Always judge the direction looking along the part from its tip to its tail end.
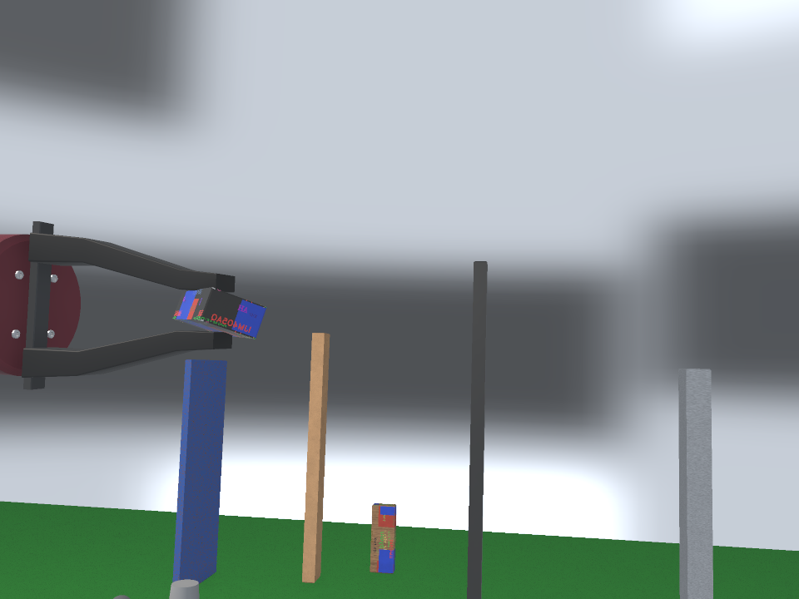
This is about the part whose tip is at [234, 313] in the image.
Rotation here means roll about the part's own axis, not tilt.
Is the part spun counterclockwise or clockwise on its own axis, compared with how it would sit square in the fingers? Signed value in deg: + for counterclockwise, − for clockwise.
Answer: -17

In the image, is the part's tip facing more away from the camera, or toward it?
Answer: toward

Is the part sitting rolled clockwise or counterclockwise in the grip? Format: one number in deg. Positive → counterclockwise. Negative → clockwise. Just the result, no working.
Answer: -17
